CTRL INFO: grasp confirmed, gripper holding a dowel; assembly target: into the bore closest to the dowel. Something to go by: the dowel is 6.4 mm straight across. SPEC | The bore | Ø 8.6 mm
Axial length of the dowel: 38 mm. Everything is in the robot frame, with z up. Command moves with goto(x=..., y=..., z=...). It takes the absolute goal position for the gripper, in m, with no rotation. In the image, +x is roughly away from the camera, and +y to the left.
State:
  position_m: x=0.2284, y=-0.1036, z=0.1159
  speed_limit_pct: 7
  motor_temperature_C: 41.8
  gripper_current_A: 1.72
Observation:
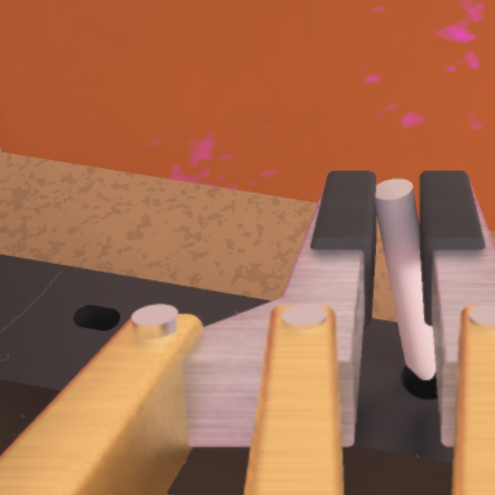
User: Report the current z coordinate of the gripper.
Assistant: 0.1159
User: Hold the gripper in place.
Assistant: goto(x=0.2284, y=-0.1036, z=0.1159)
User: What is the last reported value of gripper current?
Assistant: 1.72 A
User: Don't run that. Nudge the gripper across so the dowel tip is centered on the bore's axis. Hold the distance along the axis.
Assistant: goto(x=0.2286, y=-0.1036, z=0.1159)
